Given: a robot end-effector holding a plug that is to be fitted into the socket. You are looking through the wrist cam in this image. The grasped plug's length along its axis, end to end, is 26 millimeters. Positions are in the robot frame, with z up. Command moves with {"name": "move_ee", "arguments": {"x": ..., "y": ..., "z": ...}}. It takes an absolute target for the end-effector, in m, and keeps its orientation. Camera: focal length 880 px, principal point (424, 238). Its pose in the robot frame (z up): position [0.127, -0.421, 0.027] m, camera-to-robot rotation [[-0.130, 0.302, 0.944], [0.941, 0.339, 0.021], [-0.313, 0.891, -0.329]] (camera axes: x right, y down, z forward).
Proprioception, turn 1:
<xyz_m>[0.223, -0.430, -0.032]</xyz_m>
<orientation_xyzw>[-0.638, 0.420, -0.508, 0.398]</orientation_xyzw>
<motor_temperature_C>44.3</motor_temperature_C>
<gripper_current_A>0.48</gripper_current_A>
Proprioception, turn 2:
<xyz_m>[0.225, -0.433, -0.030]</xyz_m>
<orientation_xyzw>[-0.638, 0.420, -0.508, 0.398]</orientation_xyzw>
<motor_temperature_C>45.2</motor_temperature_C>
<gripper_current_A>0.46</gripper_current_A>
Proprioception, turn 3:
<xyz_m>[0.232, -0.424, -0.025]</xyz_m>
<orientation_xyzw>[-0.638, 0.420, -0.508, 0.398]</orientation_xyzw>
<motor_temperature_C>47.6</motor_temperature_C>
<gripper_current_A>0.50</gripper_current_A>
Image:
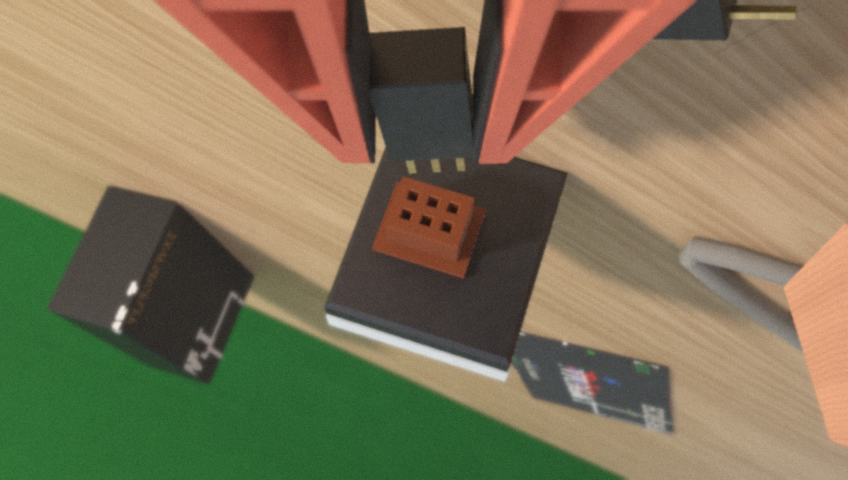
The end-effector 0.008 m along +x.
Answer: {"name": "move_ee", "arguments": {"x": 0.240, "y": -0.424, "z": -0.025}}
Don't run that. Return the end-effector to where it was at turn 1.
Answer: {"name": "move_ee", "arguments": {"x": 0.223, "y": -0.430, "z": -0.032}}
